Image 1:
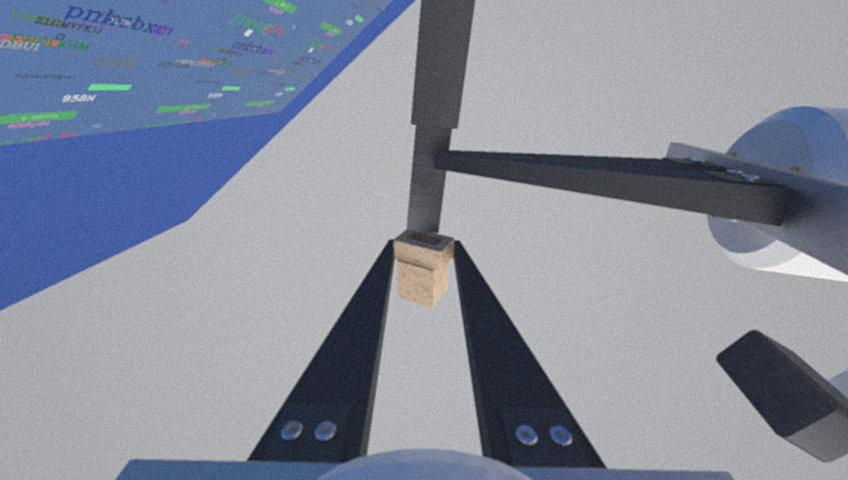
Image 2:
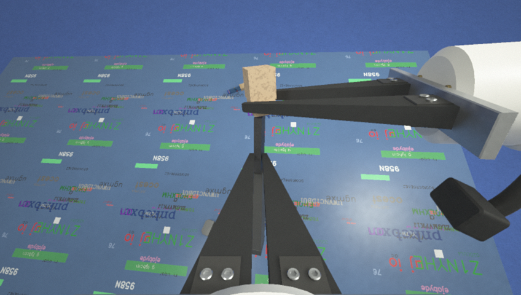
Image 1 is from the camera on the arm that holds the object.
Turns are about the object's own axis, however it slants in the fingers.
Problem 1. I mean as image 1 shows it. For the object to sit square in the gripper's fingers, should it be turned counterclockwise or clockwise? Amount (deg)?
27° counterclockwise

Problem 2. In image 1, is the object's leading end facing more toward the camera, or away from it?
toward
